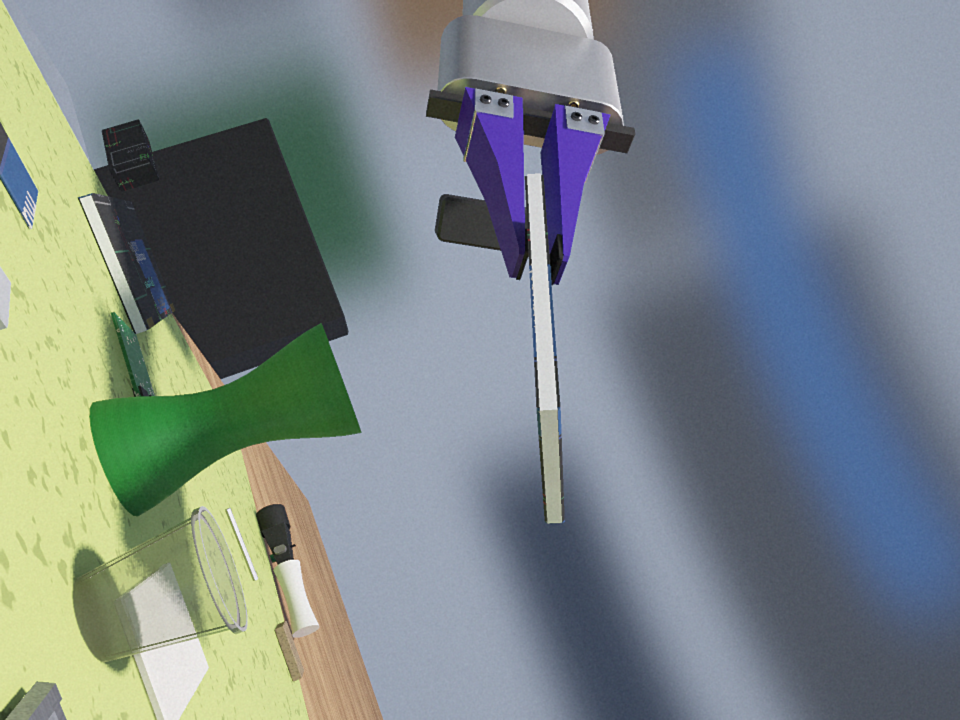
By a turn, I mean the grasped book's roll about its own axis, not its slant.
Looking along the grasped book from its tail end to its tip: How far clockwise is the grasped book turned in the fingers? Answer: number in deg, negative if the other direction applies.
+17
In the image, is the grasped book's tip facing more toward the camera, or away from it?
Toward
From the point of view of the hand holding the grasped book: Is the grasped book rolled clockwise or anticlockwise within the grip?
Clockwise
